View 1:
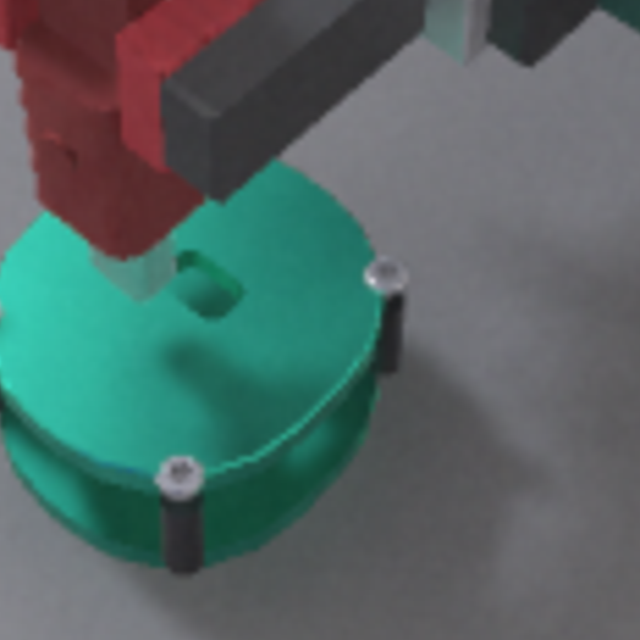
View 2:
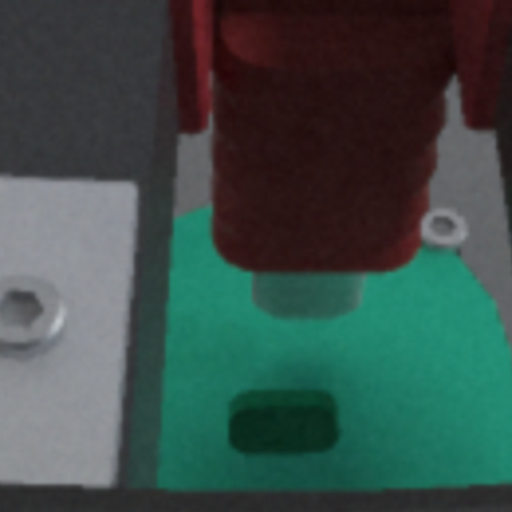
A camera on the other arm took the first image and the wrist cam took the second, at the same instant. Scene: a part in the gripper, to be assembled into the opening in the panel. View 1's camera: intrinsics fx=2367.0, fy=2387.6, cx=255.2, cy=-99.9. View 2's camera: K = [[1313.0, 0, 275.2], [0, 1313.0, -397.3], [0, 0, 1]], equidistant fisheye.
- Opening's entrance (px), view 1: [201, 284]
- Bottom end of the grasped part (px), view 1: [135, 279]
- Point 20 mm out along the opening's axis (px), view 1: [198, 183]
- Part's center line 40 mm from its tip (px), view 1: [106, 53]
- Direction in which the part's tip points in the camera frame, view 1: [0.04, 0.70, 0.71]
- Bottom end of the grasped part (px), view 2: [305, 299]
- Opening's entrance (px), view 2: [283, 421]
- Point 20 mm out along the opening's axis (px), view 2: [284, 323]
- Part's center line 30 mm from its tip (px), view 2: [325, 98]
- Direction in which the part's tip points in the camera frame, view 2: [-0.03, 0.88, 0.48]
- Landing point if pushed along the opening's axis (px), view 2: [303, 341]
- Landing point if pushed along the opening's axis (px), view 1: [137, 320]
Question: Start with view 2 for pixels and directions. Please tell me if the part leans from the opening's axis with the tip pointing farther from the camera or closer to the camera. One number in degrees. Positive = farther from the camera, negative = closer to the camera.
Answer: -1
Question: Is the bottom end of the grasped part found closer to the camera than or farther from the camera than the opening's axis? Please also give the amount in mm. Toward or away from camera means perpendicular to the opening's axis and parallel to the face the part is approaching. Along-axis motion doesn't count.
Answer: Farther, 8.9 mm
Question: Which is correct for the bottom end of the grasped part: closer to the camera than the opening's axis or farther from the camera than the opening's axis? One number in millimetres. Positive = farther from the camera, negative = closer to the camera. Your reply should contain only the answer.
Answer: 8.9
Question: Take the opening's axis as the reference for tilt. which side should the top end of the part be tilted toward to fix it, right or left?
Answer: left
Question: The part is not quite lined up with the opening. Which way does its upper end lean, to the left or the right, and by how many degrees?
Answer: To the right, 2°
